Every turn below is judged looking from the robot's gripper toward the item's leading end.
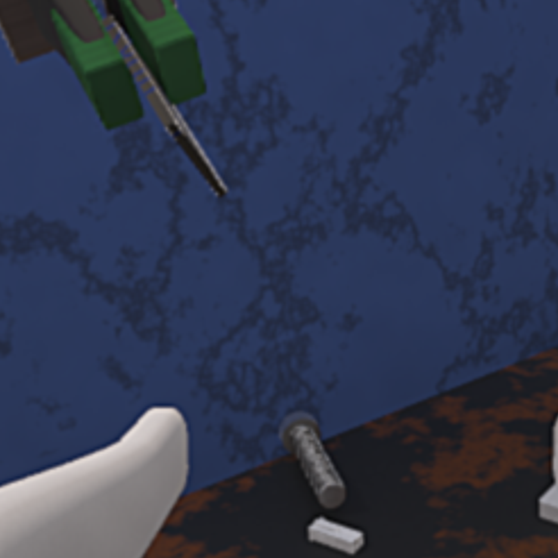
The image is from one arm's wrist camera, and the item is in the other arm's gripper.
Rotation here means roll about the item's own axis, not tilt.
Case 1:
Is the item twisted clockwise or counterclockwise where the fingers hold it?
clockwise
